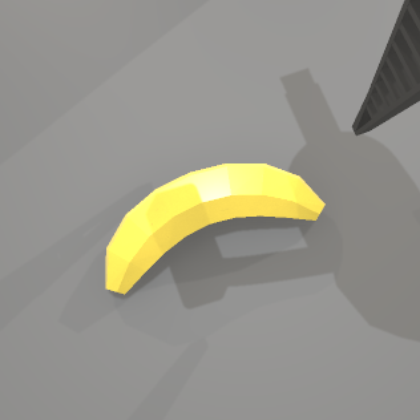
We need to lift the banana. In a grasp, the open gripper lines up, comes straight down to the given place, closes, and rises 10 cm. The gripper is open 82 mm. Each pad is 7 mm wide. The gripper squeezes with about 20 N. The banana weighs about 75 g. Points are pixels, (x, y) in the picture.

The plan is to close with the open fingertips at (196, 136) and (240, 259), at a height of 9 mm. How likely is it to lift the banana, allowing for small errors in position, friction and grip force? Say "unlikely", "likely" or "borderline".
likely
